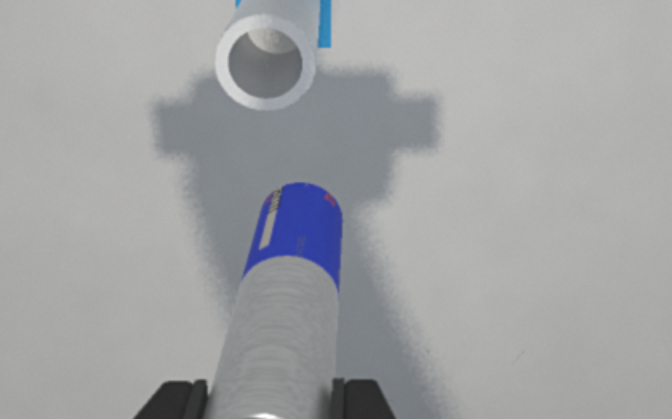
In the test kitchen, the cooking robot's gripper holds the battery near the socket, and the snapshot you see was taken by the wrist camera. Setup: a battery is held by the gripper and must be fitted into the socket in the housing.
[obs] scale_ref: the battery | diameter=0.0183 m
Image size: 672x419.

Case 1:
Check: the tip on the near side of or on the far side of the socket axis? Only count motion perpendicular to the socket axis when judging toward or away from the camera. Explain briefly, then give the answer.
Tip at x=301, y=218, socket at x=265, y=63
Gap along the axis ≈ 33.9 mm
Pushed straight in, it lands at x=306, y=153
Its miss has a component of 82.4 px to the far side
Scale that way ≈ 3.58 px/mm
Offset = 82.4 / 3.58 = 23.0 mm
Answer: far side
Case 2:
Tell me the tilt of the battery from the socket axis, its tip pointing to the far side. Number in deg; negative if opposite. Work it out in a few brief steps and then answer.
If it were straight, the battery would be seen about 30° from end-on
It's seen about 30° from end-on
Its back end leans 30 - 30 = 0°
Answer: 0
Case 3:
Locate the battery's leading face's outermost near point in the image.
x=308, y=182
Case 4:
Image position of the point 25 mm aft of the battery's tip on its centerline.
x=290, y=287
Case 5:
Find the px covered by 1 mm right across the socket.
4.0
